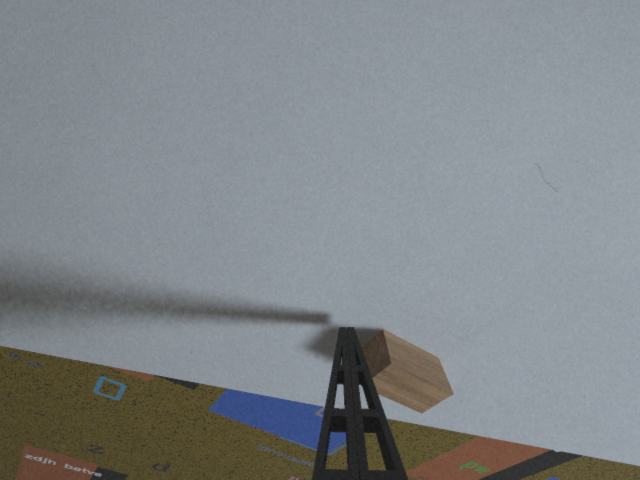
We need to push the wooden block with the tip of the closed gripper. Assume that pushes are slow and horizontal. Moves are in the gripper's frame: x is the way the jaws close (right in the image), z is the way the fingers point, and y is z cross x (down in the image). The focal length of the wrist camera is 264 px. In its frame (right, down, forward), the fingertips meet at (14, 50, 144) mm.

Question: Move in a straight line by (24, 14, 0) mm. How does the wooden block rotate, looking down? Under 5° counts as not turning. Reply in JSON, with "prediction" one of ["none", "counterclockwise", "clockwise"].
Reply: {"prediction": "clockwise"}

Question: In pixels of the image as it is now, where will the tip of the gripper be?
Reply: (387, 349)

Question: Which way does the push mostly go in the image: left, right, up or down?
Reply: right
